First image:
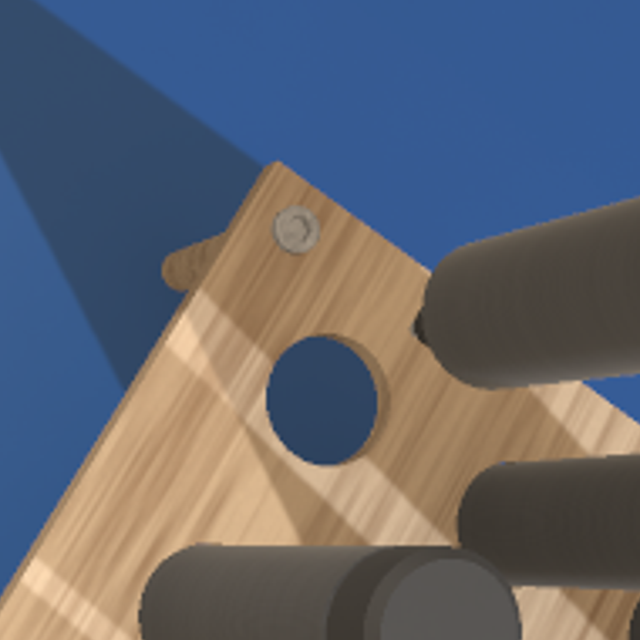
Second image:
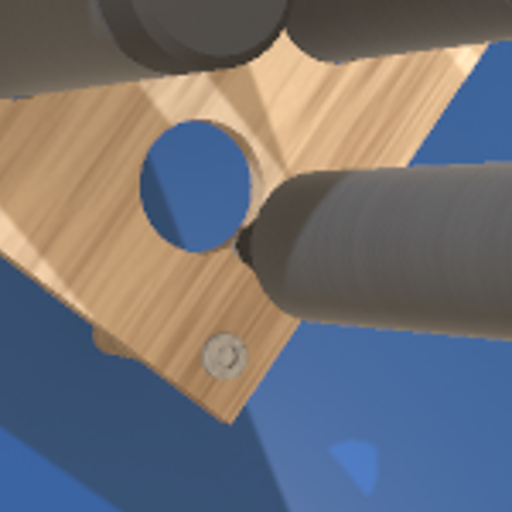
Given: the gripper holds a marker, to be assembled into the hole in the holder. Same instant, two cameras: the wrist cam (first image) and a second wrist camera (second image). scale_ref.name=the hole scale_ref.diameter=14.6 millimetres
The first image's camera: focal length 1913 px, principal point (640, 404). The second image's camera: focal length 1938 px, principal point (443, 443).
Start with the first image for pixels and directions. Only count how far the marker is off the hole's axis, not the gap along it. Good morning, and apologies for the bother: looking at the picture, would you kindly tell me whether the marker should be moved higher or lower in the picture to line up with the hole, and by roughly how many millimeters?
Lower, by 6 mm
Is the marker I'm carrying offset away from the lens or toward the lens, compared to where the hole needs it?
It's offset away from the lens.
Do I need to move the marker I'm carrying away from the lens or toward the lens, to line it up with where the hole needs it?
I need to move it toward the lens.
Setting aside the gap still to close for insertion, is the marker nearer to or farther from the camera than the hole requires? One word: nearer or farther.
farther
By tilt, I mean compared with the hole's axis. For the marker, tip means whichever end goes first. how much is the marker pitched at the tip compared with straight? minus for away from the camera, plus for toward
-3°
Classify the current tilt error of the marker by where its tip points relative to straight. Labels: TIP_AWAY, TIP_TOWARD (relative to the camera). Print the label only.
TIP_AWAY
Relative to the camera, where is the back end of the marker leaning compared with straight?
Toward the camera
